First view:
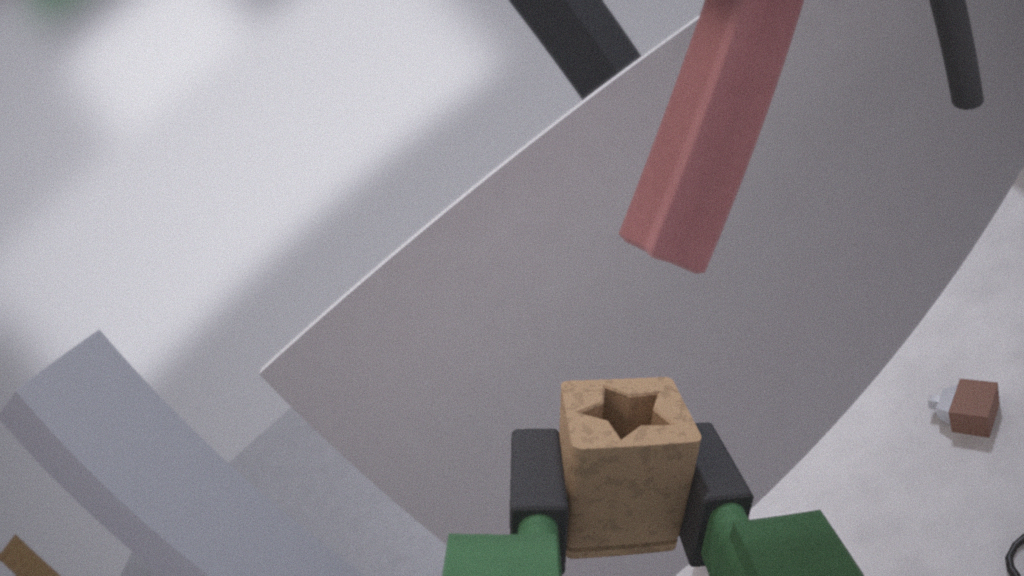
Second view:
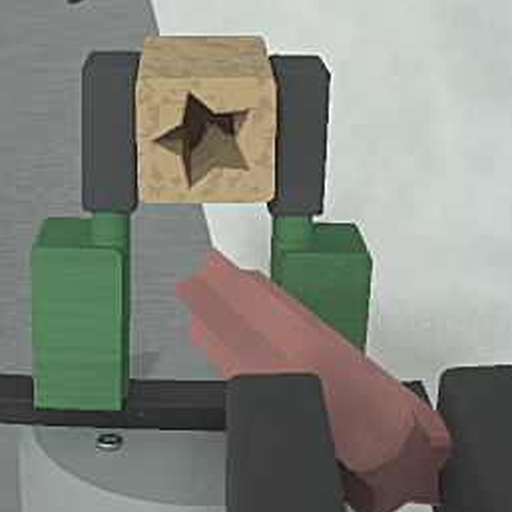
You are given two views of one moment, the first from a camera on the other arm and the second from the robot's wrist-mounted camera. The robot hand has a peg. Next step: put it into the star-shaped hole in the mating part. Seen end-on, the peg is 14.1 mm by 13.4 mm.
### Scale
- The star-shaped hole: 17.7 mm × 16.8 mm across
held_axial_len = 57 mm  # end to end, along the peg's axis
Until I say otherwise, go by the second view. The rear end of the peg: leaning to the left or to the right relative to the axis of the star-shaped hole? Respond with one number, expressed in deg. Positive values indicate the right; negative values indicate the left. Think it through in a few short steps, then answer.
Tip at (212, 291)
50 mm back along its center line: (381, 445)
If it were straight, that would be at (220, 502)
The difference has a component of 163.5 px to the right
At about 9.34 px/mm, that's 163.5 / 9.34 = 17.5 mm
Its rear end leans asin(17.5 / 50) = 20° that way, so its tip points to the left
So: 20
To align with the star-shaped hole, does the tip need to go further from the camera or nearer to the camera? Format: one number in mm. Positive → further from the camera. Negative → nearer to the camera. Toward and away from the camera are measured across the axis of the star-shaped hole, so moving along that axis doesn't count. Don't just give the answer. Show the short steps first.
The second view: tip at (212, 291), star-shaped hole at (206, 141)
The first view: tip at (662, 257), star-shaped hole at (627, 409)
Let g be the gap along the axis, d the offset away from the second view's camera, and s the offset to the right in the second view
s ≈ 0.0 mm
In the second view it looks 21.8 mm out along the axis: 0.33 g + 0.94 d = 21.8
In the first view it looks 22.5 mm out along the axis: 0.83 g - 0.53 d + 0.16 s = 22.5
Solving: g = 34.2 mm, d = 11.2 mm
So: -11.2
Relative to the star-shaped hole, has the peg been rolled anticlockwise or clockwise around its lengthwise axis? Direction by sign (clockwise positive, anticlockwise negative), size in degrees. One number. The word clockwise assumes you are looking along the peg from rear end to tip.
16
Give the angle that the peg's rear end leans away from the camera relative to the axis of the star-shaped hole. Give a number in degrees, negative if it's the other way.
-5
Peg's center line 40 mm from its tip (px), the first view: (754, 9)
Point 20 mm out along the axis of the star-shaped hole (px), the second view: (208, 185)
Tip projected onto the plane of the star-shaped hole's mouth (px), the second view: (208, 201)
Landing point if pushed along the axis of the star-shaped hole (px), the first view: (641, 444)
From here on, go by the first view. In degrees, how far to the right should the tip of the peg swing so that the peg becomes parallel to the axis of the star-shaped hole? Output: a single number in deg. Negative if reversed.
18
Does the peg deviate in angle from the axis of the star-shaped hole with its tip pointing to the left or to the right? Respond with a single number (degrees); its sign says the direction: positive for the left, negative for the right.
18
